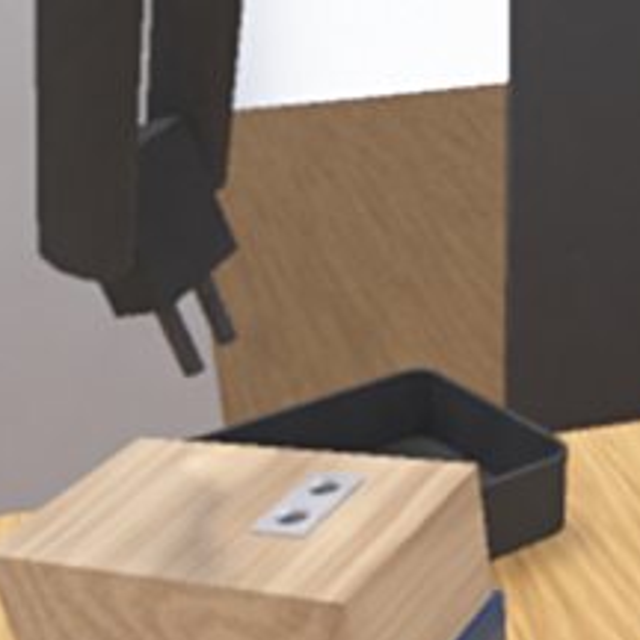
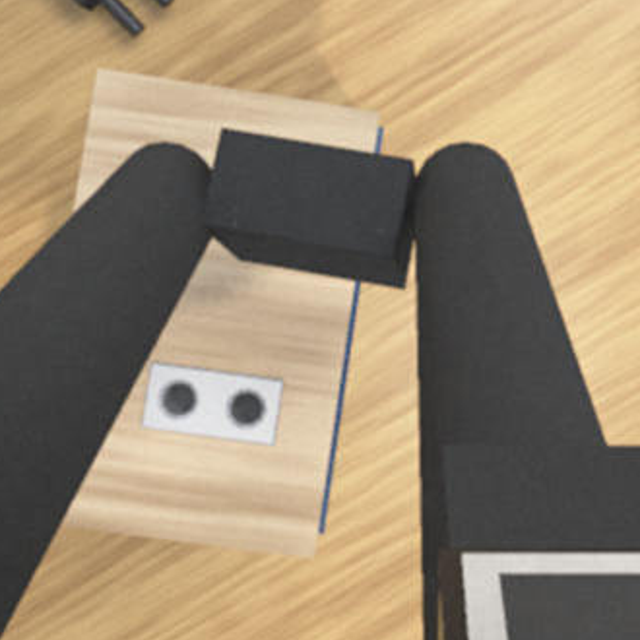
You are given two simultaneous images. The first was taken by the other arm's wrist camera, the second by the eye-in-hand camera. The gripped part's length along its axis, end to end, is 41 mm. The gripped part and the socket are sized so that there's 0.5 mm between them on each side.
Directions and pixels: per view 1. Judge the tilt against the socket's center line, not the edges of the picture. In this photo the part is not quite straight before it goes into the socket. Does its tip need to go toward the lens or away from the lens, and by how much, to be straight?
Toward the lens, 2°
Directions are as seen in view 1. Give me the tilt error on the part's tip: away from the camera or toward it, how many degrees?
Away from the camera, 2°
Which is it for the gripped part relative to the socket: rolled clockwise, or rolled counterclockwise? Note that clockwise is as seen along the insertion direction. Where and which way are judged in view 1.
clockwise
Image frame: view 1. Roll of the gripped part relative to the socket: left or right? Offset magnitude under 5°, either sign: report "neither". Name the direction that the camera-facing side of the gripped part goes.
neither
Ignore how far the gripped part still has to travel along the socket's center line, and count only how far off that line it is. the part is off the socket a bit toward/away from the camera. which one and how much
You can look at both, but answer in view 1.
away, 33 mm
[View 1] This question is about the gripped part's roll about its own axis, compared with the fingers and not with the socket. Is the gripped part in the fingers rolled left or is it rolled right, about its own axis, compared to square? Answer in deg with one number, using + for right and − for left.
-11
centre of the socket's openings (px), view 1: (308, 500)
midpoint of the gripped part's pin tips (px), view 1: (211, 355)
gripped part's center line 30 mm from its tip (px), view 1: (144, 207)
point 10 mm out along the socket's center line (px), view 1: (297, 451)
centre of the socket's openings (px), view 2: (212, 404)
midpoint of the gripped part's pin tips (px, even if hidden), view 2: (341, 252)
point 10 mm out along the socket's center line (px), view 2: (205, 410)
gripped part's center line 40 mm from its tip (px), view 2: (307, 193)
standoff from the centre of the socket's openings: 20 mm
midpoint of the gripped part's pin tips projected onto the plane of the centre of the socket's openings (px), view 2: (341, 256)
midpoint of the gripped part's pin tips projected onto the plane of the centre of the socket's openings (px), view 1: (233, 447)
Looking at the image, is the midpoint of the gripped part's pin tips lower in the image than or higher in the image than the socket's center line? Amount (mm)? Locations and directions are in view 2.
higher, 26 mm
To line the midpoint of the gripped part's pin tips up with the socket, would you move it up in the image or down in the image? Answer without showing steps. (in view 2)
down
